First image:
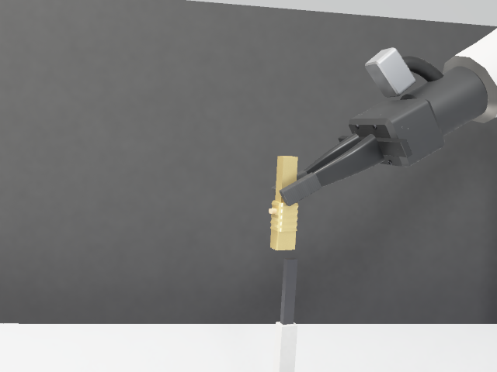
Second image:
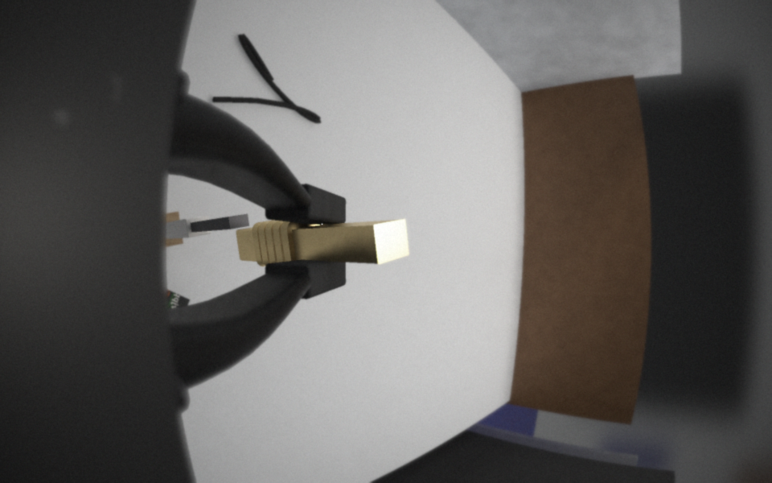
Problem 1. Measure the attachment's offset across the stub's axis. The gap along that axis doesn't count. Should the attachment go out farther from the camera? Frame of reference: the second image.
No
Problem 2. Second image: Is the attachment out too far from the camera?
Yes
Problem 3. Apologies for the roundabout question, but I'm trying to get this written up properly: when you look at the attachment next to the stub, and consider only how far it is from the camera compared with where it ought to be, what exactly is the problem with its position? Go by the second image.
It's too far from the camera
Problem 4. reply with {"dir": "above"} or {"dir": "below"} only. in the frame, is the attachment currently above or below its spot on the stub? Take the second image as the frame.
{"dir": "below"}
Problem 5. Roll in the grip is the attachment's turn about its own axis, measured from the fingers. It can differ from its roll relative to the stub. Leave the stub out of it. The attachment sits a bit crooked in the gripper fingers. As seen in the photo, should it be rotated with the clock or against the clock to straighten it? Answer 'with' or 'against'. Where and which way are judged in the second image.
with
